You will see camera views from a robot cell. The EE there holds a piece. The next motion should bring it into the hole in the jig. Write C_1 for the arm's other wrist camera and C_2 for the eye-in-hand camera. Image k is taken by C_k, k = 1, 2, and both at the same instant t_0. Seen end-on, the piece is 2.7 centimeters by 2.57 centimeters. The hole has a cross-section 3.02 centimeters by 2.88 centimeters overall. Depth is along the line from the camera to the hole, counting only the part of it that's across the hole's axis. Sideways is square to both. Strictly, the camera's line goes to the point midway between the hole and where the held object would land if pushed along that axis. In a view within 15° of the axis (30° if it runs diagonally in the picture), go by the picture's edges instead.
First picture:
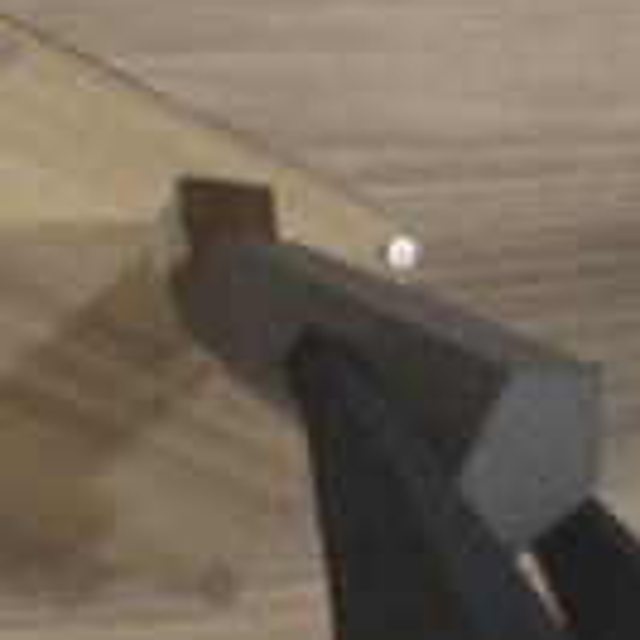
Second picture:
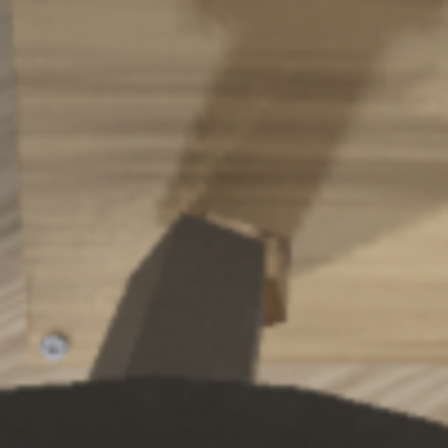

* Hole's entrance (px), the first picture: [215, 247]
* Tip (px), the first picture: [245, 300]
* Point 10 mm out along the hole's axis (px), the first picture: [232, 256]
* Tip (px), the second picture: [204, 278]
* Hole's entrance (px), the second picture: [226, 280]
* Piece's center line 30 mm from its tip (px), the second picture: [185, 353]
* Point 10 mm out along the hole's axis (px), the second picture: [229, 301]
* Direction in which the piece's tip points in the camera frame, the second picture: [0.15, -0.44, 0.89]
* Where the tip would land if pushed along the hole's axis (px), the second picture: [202, 253]
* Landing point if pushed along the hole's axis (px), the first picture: [223, 287]
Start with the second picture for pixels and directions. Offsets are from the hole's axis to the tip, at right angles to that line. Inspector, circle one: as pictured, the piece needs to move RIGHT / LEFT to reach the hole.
Right
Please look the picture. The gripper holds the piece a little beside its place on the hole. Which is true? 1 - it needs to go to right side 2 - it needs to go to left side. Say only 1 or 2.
1
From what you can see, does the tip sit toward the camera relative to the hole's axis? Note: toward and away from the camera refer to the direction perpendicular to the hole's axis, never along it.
Yes
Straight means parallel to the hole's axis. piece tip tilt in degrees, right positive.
8.5
